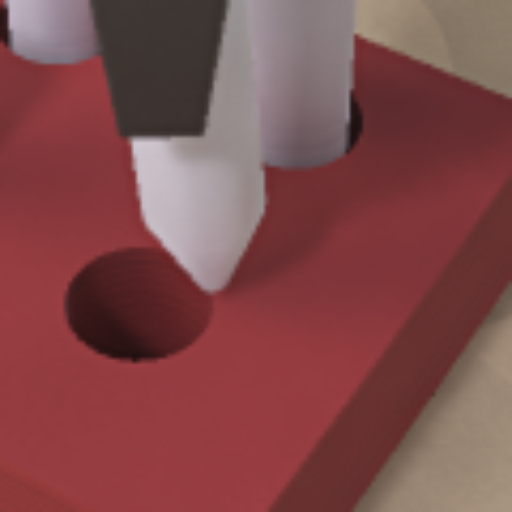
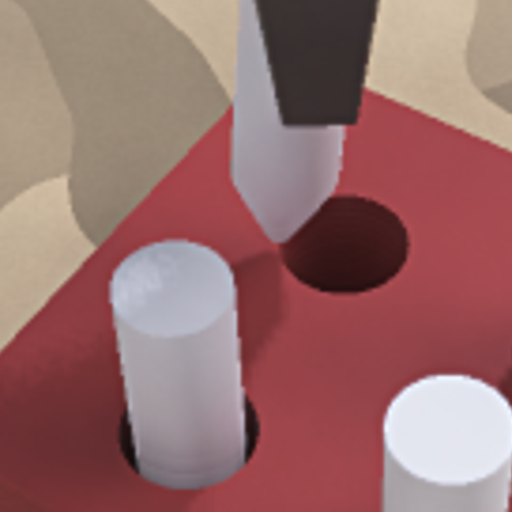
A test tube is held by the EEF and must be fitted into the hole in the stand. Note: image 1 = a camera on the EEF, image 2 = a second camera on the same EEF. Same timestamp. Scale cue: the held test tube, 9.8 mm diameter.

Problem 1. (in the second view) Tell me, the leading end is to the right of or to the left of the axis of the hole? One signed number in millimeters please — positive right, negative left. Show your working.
Leading end at (278, 232), hole at (344, 243)
Gap along the axis ≈ 2.2 mm
Pushed straight in, it lands at (279, 248)
Its miss has a component of 64.6 px left
Scale that way ≈ 10.59 px/mm
Offset = 64.6 / 10.59 = 6.1 mm
Final answer: -6.1
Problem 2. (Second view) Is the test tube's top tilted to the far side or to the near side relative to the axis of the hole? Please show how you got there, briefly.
If it were straight, the test tube would be seen about 42° from end-on
It's seen about 39° from end-on
Its top leans 42 - 39 = 3° to the near side, so its leading end points to the far side
Final answer: near side
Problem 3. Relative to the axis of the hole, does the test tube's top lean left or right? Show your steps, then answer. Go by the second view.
Leading end at (278, 232)
10 mm back along its center line: (285, 161)
If it were straight, that would be at (275, 157)
The difference has a component of 9.8 px right
At about 11.19 px/mm, that's 9.8 / 11.19 = 0.9 mm
Its top leans asin(0.9 / 10) = 5° that way, so its leading end points left
Final answer: right
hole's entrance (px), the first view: (139, 303)
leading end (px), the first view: (213, 280)
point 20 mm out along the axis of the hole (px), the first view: (133, 130)
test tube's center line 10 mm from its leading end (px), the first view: (202, 192)
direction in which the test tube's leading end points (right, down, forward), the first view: [0.11, 0.72, 0.68]
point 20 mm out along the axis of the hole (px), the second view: (343, 89)
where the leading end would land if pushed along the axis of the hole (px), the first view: (213, 298)
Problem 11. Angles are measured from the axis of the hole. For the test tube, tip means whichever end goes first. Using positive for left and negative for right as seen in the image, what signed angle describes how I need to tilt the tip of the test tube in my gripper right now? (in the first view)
5°
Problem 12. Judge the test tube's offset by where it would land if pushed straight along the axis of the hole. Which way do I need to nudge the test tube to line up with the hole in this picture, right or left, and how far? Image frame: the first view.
Left, 6.1 mm
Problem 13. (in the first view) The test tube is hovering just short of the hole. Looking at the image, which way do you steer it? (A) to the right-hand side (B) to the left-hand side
B
